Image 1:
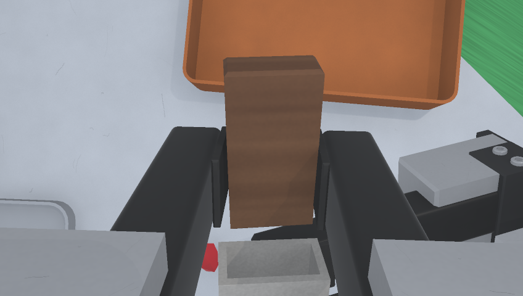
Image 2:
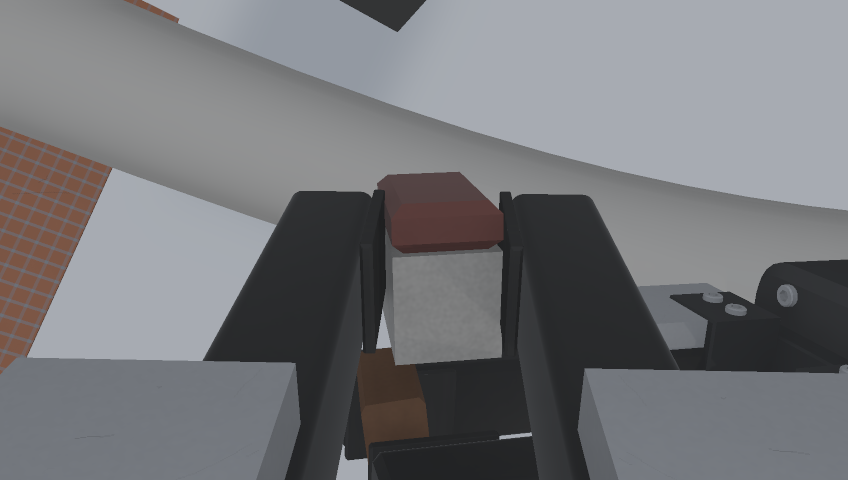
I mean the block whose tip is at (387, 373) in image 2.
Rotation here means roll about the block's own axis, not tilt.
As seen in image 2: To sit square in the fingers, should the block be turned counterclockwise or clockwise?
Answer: Counterclockwise
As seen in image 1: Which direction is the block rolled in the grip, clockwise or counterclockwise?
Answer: Counterclockwise
